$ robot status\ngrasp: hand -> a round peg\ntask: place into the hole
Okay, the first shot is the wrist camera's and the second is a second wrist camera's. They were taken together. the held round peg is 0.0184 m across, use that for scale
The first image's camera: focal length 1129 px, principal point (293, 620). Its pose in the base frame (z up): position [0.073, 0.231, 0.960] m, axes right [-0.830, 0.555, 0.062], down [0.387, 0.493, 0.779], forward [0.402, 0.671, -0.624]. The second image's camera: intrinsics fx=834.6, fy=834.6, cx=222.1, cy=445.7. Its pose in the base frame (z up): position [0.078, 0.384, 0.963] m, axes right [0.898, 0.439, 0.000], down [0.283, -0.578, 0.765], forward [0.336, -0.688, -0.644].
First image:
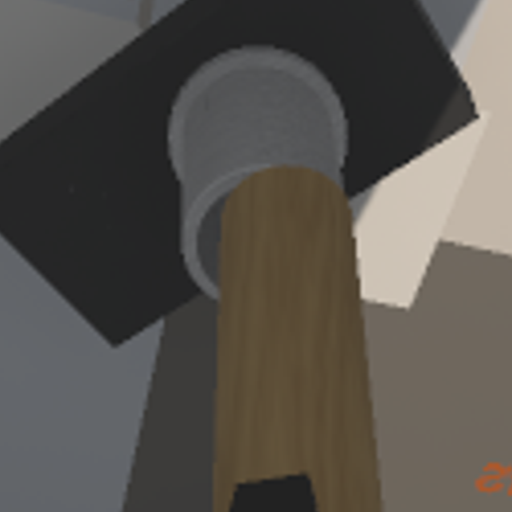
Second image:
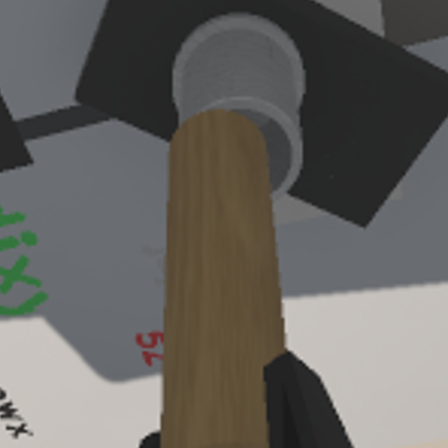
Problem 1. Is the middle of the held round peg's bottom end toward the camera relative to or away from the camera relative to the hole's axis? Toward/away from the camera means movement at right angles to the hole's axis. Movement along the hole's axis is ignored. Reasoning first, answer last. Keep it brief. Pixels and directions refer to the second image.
The second image: tip at (217, 155), hole at (239, 158)
The first image: tip at (287, 227), hole at (266, 245)
Let g be the gap along the axis, d the offset away from the second image's camera, and s the offset to the right in the second image
s ≈ -4.1 mm
In the second image it looks -0.7 mm out along the axis: 0.51 g + 0.86 d + 0.02 s = -0.7
In the first image it looks -2.2 mm out along the axis: 0.54 g - 0.45 d + 0.71 s = -2.2
Solving: g = 0.5 mm, d = -1.0 mm
Final answer: Toward

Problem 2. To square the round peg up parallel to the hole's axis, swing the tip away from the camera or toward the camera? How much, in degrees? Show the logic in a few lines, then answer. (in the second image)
Tip at (217, 155)
50 mm back along its center line: (224, 345)
If it were straight, that would be at (216, 337)
The difference has a component of 7.5 px away from the camera
At about 4.96 px/mm, that's 7.5 / 4.96 = 1.5 mm
Its back end leans asin(1.5 / 50) = 2° that way, so its tip points toward the camera
Final answer: 2° away

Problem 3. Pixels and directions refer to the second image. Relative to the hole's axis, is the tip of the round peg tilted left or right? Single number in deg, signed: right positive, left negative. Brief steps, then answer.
Tip at (217, 155)
50 mm back along its center line: (224, 345)
If it were straight, that would be at (216, 337)
The difference has a component of 7.8 px right
At about 6.7 px/mm, that's 7.8 / 6.7 = 1.2 mm
Its back end leans asin(1.2 / 50) = 1° that way, so its tip points left
Final answer: -1
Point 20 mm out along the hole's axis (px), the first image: (274, 333)
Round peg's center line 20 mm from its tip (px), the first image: (290, 316)
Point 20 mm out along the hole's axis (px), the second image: (241, 221)
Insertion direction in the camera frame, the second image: [0.00, -0.77, 0.64]
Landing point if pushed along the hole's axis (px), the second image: (217, 154)
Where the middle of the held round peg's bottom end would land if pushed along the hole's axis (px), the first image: (287, 224)
